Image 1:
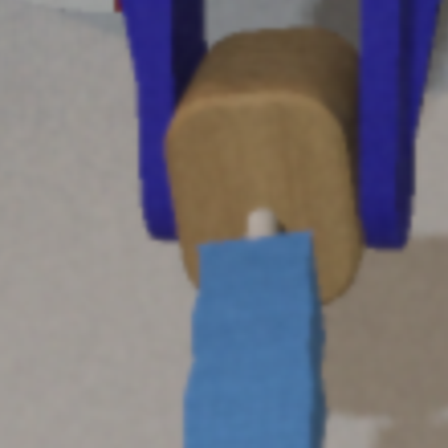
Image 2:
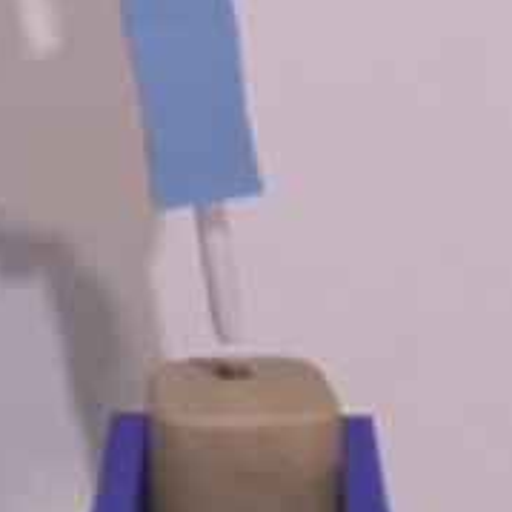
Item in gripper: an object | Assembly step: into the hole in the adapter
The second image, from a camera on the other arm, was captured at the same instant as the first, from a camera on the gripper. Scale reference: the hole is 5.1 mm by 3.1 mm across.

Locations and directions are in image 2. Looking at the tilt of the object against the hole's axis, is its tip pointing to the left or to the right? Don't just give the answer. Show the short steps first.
Tip at (230, 338)
20 mm back along its center line: (191, 103)
If it were straight, that would be at (227, 99)
The difference has a component of 36.2 px to the left
At about 12.27 px/mm, that's 36.2 / 12.27 = 3.0 mm
Its back end leans asin(3.0 / 20) = 9° that way, so its tip points to the right
Final answer: Right
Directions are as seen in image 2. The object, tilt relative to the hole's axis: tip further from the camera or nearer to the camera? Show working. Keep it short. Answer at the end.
If it were straight, the object would be seen about 76° from end-on
It's seen about 74° from end-on
Its back end leans 76 - 74 = 2° nearer to the camera, so its tip points further from the camera
Final answer: Further
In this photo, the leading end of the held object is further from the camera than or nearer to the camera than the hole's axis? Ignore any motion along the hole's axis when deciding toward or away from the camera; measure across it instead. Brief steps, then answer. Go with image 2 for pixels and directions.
Image 2: tip at (230, 338), hole at (233, 373)
Image 1: tip at (264, 229), hole at (270, 244)
Let g be the gap along the axis, d the offset away from image 2's camera, and s the offset to the right in image 2
s ≈ -0.3 mm
In image 2 it looks 2.9 mm out along the axis: 0.97 g + 0.25 d = 2.9
In image 1 it looks -1.0 mm out along the axis: 0.46 g + 0.83 d + 0.32 s = -1.0
Solving: g = 3.8 mm, d = -3.2 mm
Final answer: Nearer
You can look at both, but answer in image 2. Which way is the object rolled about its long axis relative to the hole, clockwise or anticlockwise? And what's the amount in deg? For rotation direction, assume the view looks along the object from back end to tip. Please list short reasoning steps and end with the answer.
Across its tip, its midline runs from (218, 340) to (241, 336)
Matched to the hole, that would run from (218, 340) to (241, 336)
So it's rolled about 0°
Final answer: 0 deg
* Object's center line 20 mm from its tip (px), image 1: (261, 331)
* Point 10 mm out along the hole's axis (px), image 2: (232, 258)
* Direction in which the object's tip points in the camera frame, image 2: [0.15, 0.97, 0.18]
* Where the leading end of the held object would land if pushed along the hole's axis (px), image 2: (230, 383)
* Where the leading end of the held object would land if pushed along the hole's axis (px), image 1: (272, 209)
